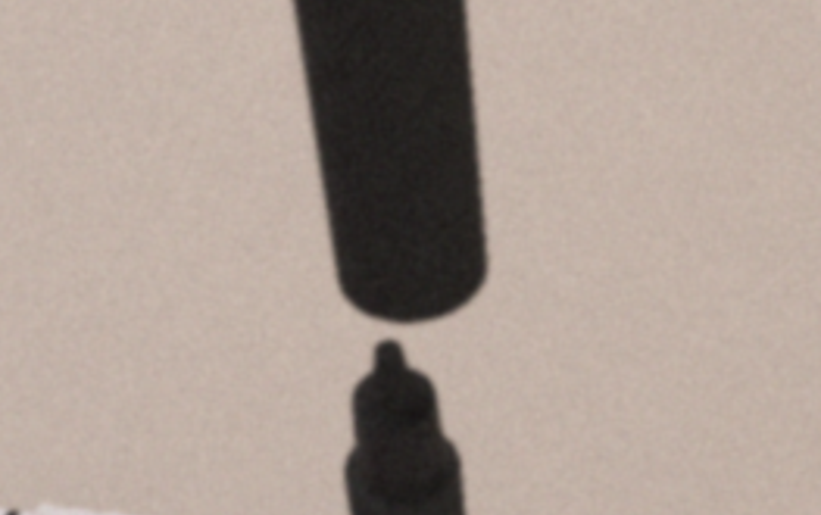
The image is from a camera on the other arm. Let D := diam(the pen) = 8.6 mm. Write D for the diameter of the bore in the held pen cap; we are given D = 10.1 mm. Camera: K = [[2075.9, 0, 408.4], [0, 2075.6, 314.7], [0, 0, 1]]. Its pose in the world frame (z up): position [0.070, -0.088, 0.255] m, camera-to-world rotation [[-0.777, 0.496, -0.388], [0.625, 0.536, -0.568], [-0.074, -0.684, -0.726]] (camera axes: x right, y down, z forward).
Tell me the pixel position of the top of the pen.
(388, 350)
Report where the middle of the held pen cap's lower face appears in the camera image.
(412, 271)
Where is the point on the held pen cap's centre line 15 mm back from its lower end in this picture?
(396, 136)
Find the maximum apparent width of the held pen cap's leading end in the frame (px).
152
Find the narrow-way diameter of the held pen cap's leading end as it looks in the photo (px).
106
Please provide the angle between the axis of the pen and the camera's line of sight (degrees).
43
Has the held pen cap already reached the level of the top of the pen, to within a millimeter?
no
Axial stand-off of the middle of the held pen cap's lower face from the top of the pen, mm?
9 mm
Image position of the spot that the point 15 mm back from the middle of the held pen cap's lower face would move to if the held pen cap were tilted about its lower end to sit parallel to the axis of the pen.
(398, 138)
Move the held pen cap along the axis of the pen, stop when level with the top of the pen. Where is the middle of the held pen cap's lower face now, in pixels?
(420, 341)
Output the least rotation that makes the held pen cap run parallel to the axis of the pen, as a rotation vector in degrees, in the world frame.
[-1, 0, 0]
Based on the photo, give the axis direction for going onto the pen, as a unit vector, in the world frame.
[0.00, 0.00, -1.00]
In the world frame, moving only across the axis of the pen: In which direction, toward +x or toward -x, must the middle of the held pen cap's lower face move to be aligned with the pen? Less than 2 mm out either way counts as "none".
+x
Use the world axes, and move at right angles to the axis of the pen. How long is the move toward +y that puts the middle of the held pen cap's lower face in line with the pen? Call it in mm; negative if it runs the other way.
-1
